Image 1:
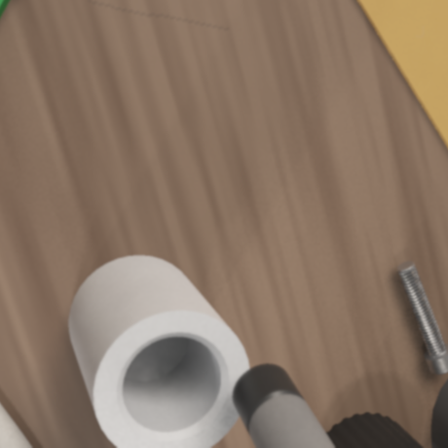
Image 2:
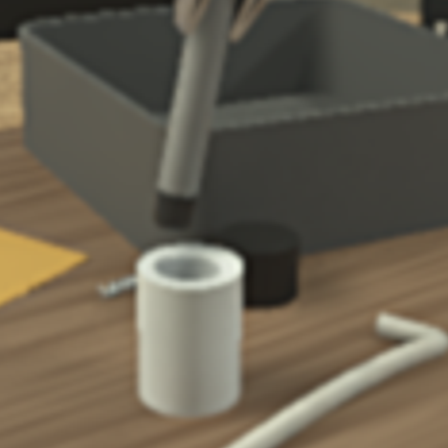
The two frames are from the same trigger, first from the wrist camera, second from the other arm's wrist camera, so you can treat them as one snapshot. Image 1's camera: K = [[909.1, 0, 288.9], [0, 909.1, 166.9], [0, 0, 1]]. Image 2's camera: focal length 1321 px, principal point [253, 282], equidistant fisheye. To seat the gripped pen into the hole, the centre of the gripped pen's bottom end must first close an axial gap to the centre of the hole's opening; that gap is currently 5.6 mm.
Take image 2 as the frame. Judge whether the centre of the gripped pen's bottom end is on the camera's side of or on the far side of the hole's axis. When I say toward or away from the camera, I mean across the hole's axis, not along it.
Far side
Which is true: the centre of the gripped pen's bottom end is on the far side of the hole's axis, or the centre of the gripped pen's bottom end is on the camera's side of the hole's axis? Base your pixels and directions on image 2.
Far side
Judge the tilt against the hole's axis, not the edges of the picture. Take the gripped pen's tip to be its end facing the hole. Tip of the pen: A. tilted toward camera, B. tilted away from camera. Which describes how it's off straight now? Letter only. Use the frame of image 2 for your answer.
A
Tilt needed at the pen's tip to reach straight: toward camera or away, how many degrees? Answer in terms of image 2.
Away, 5°
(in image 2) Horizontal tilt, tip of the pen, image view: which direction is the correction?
Right
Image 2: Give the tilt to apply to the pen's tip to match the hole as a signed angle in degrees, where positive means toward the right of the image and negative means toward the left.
+10°
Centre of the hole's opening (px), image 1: [174, 387]
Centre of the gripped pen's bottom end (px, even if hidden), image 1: [259, 386]
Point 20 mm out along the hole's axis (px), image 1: [206, 443]
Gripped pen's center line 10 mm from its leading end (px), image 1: [281, 425]
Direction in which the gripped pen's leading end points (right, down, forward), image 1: [-0.35, -0.35, 0.87]
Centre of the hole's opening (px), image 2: [190, 266]
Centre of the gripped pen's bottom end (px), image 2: [170, 226]
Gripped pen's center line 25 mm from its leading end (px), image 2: [189, 127]
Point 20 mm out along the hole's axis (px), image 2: [190, 187]
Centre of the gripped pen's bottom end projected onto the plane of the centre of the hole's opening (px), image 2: [170, 247]
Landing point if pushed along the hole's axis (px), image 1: [248, 373]
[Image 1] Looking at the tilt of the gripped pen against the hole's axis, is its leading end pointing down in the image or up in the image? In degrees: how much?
12° up
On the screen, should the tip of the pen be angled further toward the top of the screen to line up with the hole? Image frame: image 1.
No
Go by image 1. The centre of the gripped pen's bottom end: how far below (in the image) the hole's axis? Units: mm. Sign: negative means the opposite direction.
-1
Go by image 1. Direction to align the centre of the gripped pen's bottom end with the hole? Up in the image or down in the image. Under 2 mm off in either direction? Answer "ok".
ok
